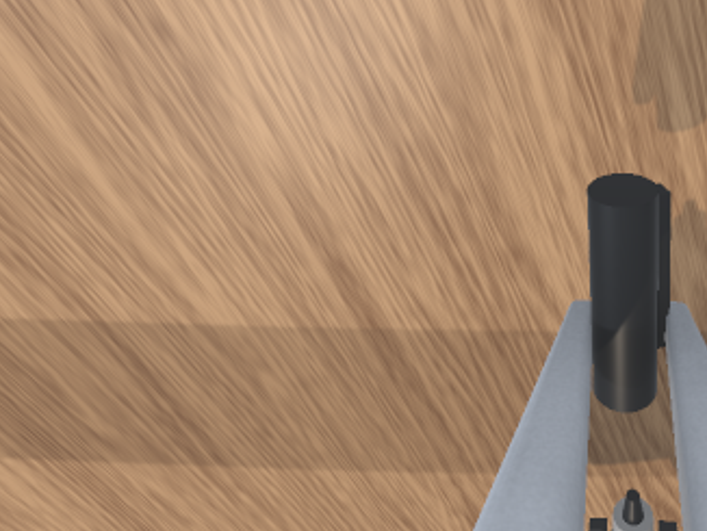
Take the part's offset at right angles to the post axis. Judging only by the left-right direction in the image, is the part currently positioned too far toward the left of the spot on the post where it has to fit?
Yes

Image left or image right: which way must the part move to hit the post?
Image right

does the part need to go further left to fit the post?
no
